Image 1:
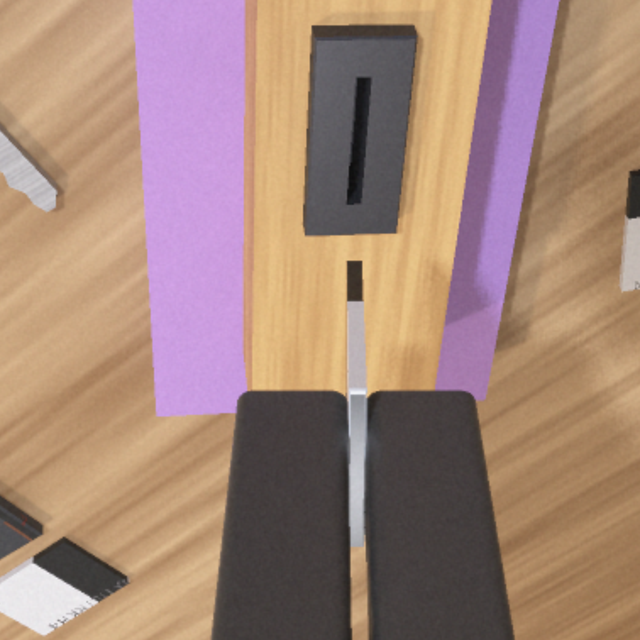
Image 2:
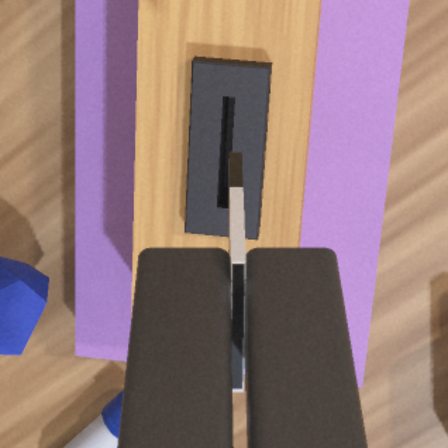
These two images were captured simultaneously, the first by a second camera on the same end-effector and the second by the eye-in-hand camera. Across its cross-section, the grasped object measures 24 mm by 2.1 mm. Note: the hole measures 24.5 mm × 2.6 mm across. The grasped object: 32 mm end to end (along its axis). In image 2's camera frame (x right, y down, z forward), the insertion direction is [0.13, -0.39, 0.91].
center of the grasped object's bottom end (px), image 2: [234, 214]
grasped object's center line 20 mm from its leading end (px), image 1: [355, 415]
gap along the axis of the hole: 43.0 mm
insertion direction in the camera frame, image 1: [-0.13, -0.68, 0.72]
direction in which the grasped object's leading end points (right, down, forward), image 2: [0.00, -0.55, 0.84]
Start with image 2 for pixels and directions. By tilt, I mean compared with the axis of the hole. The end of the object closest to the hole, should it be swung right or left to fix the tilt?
It should be swung right.
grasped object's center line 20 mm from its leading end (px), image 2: [236, 282]
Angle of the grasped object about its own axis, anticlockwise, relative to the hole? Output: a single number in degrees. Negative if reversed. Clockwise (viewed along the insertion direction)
2.4
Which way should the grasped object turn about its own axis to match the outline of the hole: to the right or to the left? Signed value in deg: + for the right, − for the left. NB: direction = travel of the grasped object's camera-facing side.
2.4
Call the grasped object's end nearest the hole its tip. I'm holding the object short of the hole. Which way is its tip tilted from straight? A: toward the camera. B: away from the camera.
A
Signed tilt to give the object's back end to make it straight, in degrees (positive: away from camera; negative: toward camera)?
-7.7°
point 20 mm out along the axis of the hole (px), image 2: [213, 186]
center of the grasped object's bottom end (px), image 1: [353, 335]
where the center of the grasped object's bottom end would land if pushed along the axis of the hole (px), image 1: [317, 164]
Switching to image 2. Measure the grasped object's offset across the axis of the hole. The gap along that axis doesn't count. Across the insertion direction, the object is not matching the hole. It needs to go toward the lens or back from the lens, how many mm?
Back from the lens, 5.5 mm.
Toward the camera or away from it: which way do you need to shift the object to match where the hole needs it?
Away
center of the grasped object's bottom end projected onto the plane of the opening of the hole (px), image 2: [258, 138]
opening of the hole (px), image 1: [358, 143]
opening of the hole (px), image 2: [225, 153]
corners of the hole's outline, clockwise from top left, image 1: [355, 76], [371, 76], [361, 204], [346, 204]
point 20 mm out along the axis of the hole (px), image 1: [376, 215]
